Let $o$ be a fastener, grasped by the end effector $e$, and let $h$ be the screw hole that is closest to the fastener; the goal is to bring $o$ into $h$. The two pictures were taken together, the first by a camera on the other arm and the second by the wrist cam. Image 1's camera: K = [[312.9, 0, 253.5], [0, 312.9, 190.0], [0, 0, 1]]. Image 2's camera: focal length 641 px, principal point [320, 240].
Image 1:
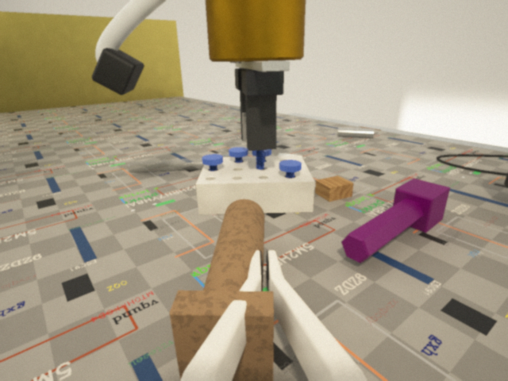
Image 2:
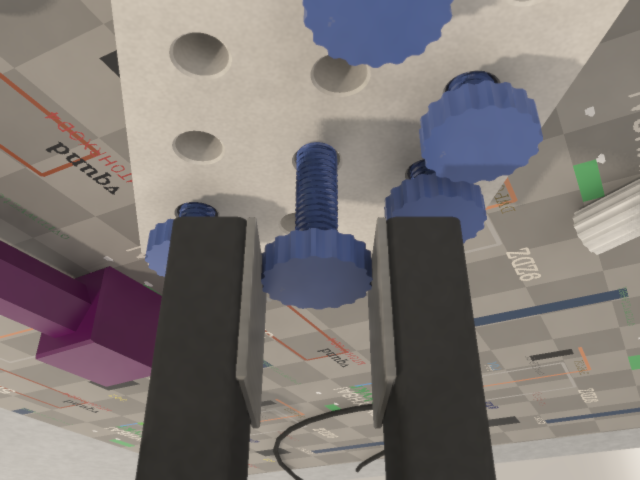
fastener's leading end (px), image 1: [260, 168]
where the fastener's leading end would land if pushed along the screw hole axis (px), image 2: [316, 153]
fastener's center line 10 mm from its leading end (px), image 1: [260, 158]
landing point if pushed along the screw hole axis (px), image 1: [260, 168]
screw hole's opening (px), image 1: [262, 168]
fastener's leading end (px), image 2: [316, 154]
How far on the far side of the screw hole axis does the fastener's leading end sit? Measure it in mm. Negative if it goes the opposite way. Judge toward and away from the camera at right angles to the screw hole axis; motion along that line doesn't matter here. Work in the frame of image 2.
-2.3
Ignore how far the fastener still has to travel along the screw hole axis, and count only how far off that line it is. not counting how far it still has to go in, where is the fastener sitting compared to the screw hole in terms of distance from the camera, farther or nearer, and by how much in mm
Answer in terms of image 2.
nearer, 2.3 mm
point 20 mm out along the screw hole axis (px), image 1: [262, 147]
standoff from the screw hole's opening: 0.2 mm
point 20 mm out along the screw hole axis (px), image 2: [317, 248]
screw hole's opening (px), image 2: [317, 161]
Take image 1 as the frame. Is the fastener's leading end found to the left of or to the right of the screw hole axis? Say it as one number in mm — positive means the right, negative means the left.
-2.3
